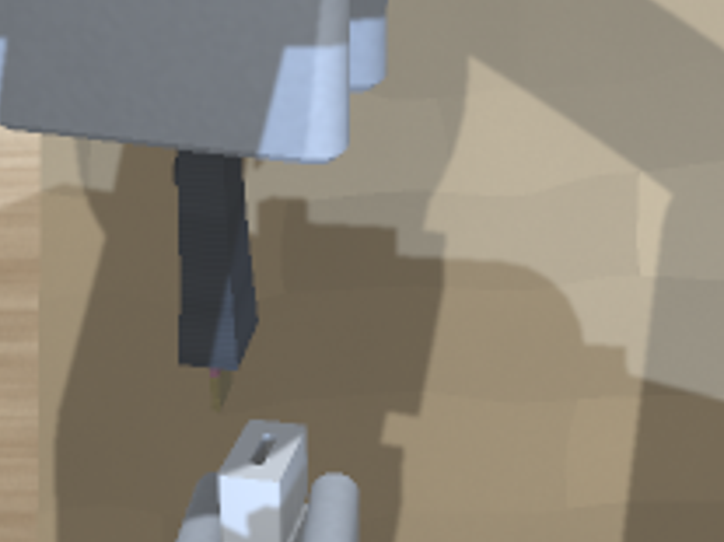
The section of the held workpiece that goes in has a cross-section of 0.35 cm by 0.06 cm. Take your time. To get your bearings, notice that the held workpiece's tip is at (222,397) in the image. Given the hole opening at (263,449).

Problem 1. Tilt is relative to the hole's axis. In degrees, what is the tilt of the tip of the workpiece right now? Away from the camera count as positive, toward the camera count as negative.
+9°
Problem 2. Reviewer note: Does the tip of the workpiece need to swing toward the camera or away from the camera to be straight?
The tip needs to swing 9° toward the camera.
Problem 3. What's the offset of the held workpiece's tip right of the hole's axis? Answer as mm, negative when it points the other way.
-3.0
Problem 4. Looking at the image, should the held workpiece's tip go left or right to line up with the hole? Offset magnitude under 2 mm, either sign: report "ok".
Right
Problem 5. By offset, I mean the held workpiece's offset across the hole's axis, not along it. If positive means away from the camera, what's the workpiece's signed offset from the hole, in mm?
+1.0 mm
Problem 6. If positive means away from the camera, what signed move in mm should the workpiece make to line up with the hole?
-1.0 mm
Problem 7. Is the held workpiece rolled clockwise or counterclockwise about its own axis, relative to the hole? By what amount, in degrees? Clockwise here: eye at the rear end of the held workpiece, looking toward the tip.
Hard to tell from this view: probably between 19° clockwise and 12° counterclockwise. I'd look again from closer, or from another side.
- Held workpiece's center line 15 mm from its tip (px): (213,228)
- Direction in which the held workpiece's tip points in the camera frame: [-0.04, 0.91, 0.42]
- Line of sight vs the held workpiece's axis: 51°
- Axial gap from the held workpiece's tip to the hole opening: 4.2 mm
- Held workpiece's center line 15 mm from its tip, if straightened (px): (215,213)
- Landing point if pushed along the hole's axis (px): (224,445)
